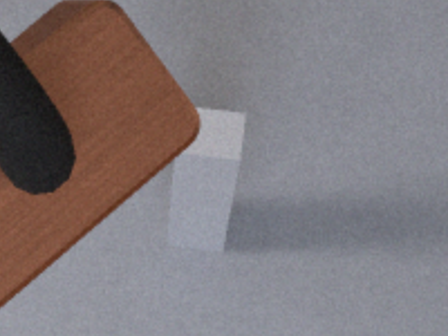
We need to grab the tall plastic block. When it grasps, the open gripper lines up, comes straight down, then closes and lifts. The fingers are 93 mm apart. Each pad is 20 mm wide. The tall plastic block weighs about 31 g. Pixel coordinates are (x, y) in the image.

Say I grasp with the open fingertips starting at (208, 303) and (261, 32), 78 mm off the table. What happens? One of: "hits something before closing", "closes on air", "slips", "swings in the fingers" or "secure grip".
secure grip
